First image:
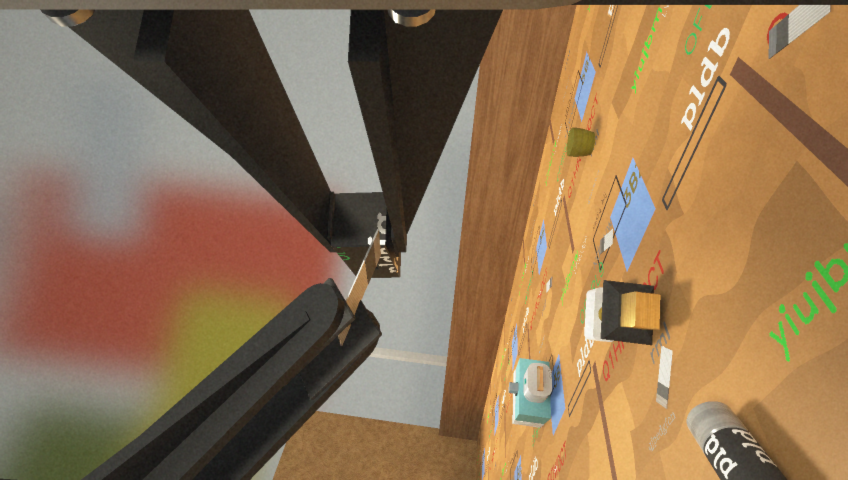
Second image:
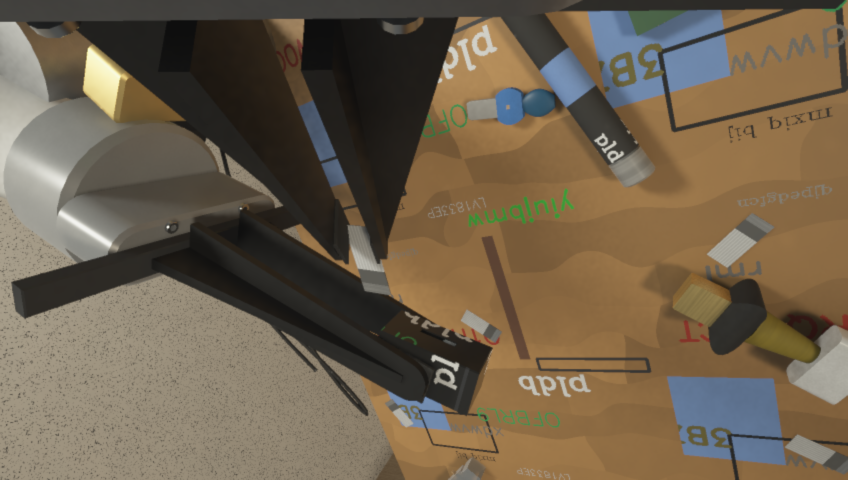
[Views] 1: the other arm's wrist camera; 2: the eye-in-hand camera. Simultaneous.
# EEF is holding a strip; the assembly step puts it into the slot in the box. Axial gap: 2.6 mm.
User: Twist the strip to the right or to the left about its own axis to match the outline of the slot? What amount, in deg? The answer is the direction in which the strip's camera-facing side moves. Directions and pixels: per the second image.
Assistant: 4 degrees right
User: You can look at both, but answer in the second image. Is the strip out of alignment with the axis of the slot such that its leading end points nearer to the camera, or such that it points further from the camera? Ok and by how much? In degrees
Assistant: 8 degrees further
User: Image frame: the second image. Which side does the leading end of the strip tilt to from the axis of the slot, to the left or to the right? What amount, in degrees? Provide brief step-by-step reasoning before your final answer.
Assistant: Leading end at (378, 292)
20 mm back along its center line: (363, 245)
If it were straight, that would be at (386, 242)
The difference has a component of 21.5 px to the left
At about 2.93 px/mm, that's 21.5 / 2.93 = 7.3 mm
Its rear end leans asin(7.3 / 20) = 21° that way, so its leading end points to the right
So: 21 degrees right
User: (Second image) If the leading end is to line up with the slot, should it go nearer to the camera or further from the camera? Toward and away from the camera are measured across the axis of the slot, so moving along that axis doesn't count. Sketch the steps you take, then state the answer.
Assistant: The second image: leading end at (378, 292), slot at (438, 337)
The first image: leading end at (379, 242), slot at (372, 263)
Let g be the gap along the axis, d the offset away from the second image's camera, and s the offset to the right in the second image
s ≈ -23.4 mm
In the second image it looks 9.8 mm out along the axis: 0.82 g + 0.57 d + 0.05 s = 9.8
In the first image it looks 1.5 mm across the axis (right is positive): 0.86 d + 0.51 s = 1.5
Solving: g = 2.5 mm, d = 15.6 mm
So: nearer
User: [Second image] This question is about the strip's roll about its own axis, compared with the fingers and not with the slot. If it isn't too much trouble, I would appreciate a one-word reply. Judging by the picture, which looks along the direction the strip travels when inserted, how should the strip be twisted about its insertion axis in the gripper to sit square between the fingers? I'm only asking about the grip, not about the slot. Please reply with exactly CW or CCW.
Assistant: CCW
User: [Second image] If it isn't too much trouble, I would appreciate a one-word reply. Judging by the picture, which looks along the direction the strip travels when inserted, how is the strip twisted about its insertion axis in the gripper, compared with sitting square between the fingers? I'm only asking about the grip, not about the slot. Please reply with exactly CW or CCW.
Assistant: CW
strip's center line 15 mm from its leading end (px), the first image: (358, 289)
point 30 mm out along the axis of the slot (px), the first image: (367, 358)
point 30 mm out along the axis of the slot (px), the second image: (457, 256)
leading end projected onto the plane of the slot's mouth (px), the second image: (376, 298)
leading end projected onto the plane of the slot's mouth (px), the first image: (379, 233)
